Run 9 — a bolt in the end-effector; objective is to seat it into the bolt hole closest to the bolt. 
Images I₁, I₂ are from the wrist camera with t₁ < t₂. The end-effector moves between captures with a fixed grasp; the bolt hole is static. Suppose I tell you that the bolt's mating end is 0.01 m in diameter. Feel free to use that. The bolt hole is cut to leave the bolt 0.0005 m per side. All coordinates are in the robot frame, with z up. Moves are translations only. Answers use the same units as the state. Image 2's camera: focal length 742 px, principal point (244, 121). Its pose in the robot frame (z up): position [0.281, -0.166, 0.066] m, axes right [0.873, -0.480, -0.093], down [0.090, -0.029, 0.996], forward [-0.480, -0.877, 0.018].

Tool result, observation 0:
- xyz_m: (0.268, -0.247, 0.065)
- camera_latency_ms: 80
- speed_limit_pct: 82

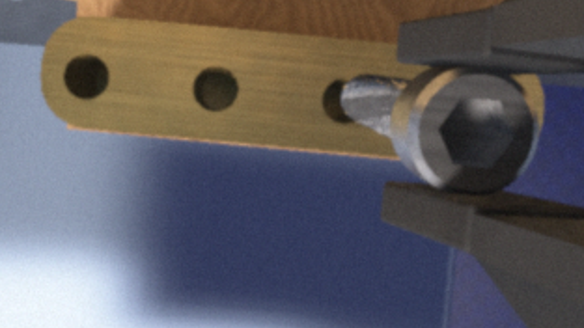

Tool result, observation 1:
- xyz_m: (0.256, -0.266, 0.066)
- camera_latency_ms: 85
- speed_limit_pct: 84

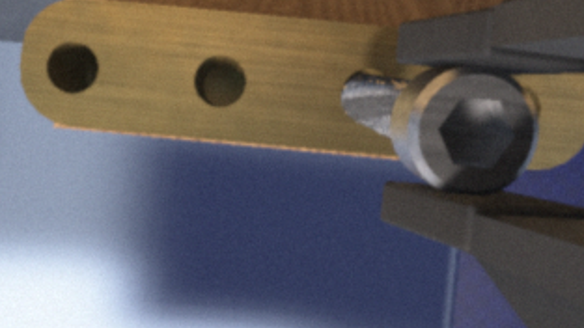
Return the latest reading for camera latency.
85 ms
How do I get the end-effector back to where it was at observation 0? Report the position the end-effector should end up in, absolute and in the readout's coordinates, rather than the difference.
(0.268, -0.247, 0.065)
